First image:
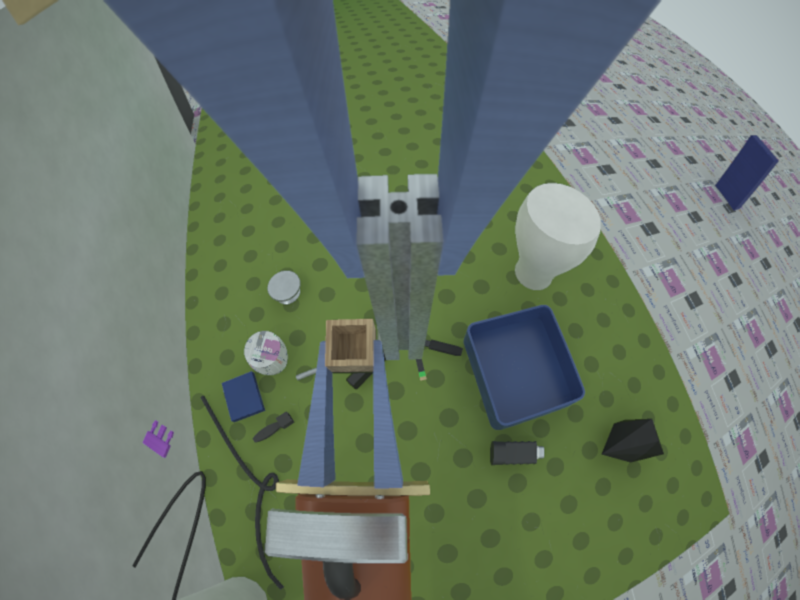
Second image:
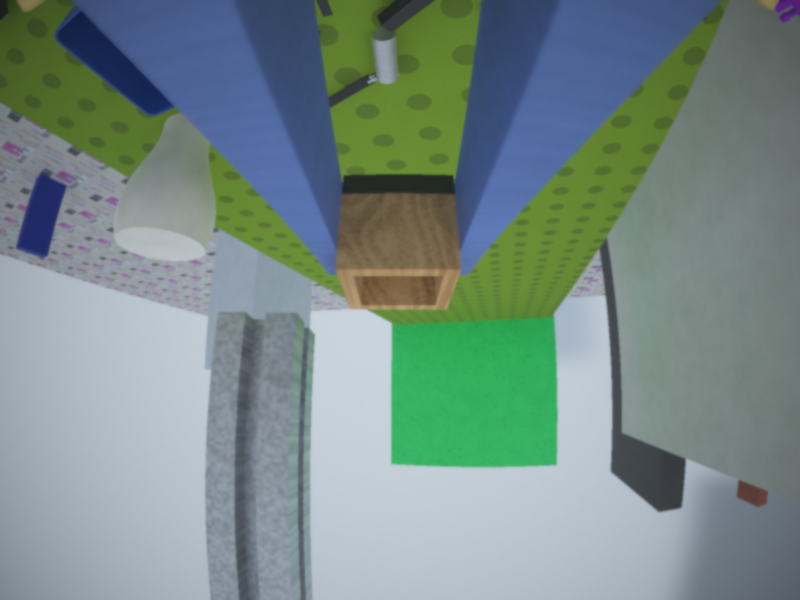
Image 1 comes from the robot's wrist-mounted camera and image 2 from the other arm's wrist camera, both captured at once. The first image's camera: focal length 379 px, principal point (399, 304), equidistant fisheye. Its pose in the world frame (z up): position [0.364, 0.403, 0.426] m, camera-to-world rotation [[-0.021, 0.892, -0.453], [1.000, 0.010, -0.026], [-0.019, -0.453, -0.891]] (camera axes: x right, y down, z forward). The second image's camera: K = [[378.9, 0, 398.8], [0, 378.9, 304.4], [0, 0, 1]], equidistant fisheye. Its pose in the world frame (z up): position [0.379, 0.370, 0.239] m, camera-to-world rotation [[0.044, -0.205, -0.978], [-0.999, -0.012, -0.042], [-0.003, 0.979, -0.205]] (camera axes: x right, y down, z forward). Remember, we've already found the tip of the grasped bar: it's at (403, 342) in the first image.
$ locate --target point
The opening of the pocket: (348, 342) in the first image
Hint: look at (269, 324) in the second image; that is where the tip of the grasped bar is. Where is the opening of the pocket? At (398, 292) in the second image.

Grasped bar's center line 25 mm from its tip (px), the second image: (262, 423)
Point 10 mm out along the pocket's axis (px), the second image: (398, 329)
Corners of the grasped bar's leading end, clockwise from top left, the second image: (218, 311), (296, 312), (315, 334), (248, 333)
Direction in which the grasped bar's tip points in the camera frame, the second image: [0.00, -0.95, 0.33]
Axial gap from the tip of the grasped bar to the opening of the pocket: 0.99 cm
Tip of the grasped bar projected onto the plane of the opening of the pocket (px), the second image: (273, 287)
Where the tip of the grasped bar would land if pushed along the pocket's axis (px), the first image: (403, 346)

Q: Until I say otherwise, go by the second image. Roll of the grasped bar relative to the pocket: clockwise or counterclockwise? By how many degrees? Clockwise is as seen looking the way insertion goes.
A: 0°

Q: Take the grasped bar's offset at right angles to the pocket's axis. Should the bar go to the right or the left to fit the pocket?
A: It should go to the right.
